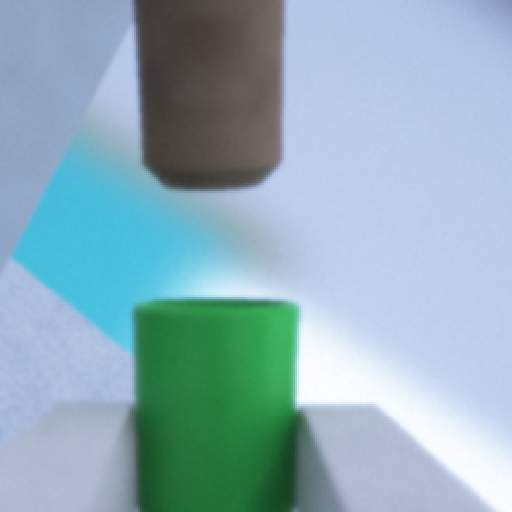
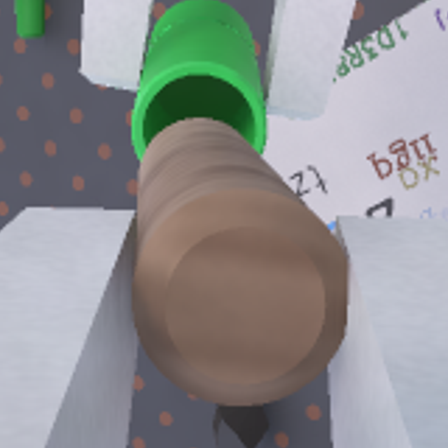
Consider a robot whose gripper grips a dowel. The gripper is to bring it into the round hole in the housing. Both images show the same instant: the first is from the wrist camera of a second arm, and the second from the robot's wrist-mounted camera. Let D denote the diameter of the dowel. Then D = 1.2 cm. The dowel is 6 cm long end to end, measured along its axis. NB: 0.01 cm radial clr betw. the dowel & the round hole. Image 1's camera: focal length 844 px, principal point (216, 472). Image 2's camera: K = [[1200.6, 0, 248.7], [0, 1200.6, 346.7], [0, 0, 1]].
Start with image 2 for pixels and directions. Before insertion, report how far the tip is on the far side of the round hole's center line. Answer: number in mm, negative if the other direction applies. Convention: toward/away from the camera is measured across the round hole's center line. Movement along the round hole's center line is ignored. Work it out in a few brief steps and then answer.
Image 2: tip at (198, 177), round hole at (199, 130)
Image 1: tip at (212, 184), round hole at (216, 302)
Let g be the gap along the axis, d the offset away from image 2's camera, and s the offset to the right in image 2
s ≈ 0.1 mm
In image 2 it looks 4.6 mm out along the axis: 0.25 g + 0.97 d = 4.6
In image 1 it looks 10.0 mm out along the axis: 1.0 g + 0.07 d - 0.01 s = 10.0
Solving: g = 9.8 mm, d = 2.2 mm
Answer: 2.2
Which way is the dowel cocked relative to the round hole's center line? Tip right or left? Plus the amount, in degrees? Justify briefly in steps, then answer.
Tip at (198, 177)
50 mm back along its center line: (232, 271)
If it were straight, that would be at (191, 408)
The difference has a component of 35.8 px right
At about 16.26 px/mm, that's 35.8 / 16.26 = 2.2 mm
Its back end leans asin(2.2 / 50) = 3° that way, so its tip points left
Answer: Left, 3 degrees
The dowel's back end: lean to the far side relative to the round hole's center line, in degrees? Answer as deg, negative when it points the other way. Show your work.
If it were straight, the dowel would be seen about 17° from end-on
It's seen about 7° from end-on
Its back end leans 17 - 7 = 10° to the near side, so its tip points to the far side
Answer: -10
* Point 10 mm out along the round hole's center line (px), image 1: (216, 181)
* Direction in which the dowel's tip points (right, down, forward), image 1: [0.02, 0.90, 0.44]
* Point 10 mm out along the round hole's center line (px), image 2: (198, 156)
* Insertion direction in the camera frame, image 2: [-0.03, -0.42, 0.91]
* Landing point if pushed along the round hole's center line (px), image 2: (199, 150)
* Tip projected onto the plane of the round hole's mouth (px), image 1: (212, 301)
